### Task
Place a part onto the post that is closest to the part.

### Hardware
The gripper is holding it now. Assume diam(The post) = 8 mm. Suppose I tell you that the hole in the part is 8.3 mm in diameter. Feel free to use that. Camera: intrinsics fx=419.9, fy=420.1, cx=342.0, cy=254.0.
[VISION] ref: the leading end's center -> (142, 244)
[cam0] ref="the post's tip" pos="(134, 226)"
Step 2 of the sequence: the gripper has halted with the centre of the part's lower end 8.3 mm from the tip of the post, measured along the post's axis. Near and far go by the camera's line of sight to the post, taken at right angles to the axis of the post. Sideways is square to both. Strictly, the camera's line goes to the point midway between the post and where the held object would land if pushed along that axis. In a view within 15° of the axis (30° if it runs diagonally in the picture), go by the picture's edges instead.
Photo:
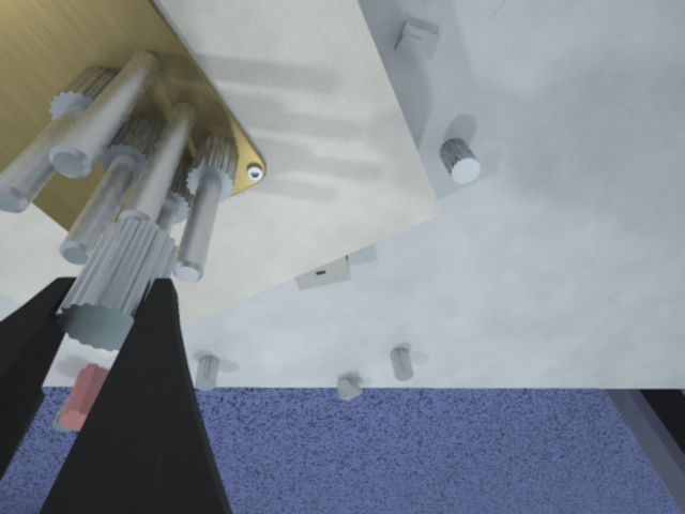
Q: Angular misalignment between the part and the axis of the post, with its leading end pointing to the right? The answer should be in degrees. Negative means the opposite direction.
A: 2
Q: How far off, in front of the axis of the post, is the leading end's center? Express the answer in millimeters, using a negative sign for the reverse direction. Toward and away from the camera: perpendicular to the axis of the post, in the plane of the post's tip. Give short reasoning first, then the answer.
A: Leading end at (142, 244), post at (134, 226)
Gap along the axis ≈ 8.3 mm
Pushed straight on, it lands at (151, 222)
Its miss has a component of 9.2 px toward the viewer
Scale that way ≈ 3.18 px/mm
Offset = 9.2 / 3.18 = 2.9 mm
So: 2.9
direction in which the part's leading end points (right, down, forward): [-0.01, -0.71, 0.70]
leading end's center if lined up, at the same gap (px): (124, 248)
